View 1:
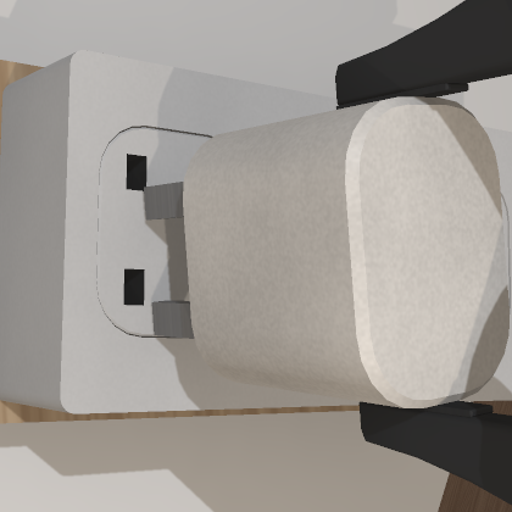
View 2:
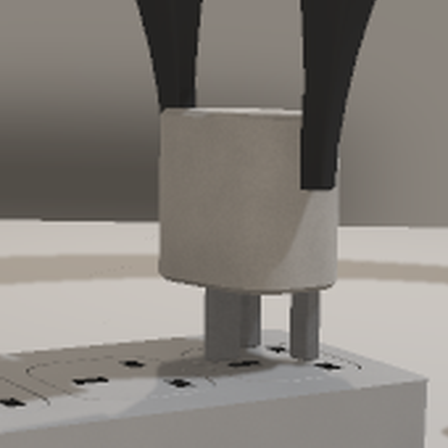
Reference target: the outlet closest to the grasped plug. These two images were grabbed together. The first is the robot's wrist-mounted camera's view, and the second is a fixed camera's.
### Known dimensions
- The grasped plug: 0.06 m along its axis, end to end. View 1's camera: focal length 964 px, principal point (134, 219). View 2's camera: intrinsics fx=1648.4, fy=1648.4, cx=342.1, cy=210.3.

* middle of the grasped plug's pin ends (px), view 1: (196, 256)
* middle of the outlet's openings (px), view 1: (176, 233)
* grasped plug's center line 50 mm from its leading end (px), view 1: (384, 251)
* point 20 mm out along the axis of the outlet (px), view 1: (239, 225)
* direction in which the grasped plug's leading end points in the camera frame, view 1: [-0.52, 0.05, 0.85]
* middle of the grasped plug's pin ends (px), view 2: (245, 356)
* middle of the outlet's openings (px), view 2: (270, 361)
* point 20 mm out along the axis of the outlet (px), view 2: (273, 280)
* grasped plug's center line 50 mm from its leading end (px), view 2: (249, 153)
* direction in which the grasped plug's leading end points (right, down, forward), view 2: [-0.02, 1.00, 0.09]
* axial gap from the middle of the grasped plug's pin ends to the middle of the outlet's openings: 0.7 mm
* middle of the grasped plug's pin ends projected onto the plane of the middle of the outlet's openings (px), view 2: (245, 359)
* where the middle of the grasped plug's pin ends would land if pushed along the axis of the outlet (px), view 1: (194, 256)
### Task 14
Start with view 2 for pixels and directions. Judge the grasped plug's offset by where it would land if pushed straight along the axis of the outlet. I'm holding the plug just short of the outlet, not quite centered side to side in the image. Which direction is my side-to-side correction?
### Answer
Rightward.
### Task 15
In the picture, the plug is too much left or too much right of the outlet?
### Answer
Too much left
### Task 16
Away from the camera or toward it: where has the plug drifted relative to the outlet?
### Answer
Away from it
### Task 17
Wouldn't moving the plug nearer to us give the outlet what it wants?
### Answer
Yes
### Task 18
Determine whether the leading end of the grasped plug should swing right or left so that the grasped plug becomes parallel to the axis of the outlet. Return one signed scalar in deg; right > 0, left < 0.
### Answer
-1
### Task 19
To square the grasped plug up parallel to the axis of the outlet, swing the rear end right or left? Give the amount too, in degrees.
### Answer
right, 1°
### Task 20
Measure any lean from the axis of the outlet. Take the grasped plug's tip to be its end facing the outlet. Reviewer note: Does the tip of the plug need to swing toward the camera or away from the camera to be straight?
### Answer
The tip needs to swing 2° away from the camera.
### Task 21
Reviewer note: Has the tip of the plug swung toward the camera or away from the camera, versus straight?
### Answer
The tip has swung 2° toward the camera.
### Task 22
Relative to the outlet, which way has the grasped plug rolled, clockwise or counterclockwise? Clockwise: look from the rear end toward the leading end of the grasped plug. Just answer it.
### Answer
counterclockwise
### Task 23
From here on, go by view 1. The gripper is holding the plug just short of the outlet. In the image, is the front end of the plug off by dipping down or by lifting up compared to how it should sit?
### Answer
up
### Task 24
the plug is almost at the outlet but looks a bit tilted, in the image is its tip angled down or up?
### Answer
its tip is angled up.
